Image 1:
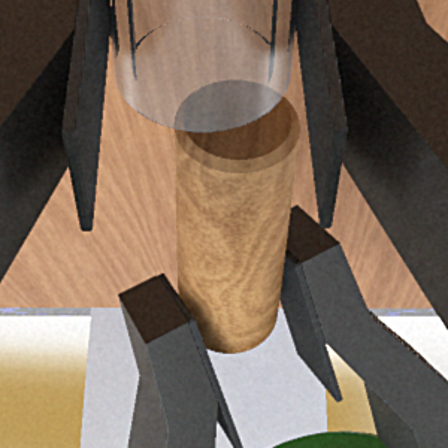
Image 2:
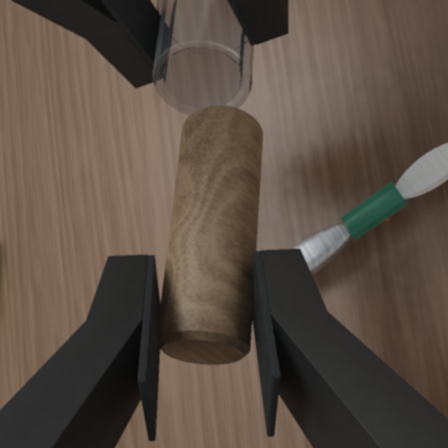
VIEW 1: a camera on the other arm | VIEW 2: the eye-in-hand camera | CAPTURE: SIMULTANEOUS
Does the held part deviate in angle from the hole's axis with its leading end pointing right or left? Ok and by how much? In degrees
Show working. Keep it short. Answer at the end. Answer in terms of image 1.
Leading end at [237, 118]
50 mm back along its center line: [228, 296]
If it were straight, that would be at [232, 297]
The difference has a component of 3.4 px left
At about 5.28 px/mm, that's 3.4 / 5.28 = 0.6 mm
Its rear end leans asin(0.6 / 50) = 1° that way, so its leading end points right
Final answer: Right, 1°
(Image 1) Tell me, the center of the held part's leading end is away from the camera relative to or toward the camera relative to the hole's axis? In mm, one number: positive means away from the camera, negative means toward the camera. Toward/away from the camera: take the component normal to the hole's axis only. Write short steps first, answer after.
Image 1: leading end at [237, 118], hole at [202, 68]
Image 2: leading end at [222, 130], hole at [202, 83]
Let g be the gap along the axis, d the offset away from image 1's camera, and s the offset to the right in image 1
s ≈ 5.0 mm
In image 1 it looks 7.6 mm out along the axis: 0.72 g - 0.69 d + 0.02 s = 7.6
In image 2 it looks 9.6 mm out along the axis: 0.71 g + 0.58 d - 0.39 s = 9.6
Solving: g = 13.6 mm, d = 3.3 mm
Final answer: 3.3
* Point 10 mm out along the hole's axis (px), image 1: [203, 117]
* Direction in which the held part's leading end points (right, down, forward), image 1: [0.00, -0.72, -0.69]
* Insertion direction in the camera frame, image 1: [-0.01, -0.73, -0.69]
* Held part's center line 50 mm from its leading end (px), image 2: [204, 328]
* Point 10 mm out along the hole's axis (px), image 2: [198, 115]
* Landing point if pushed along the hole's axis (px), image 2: [226, 86]
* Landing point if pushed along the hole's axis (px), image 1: [239, 52]
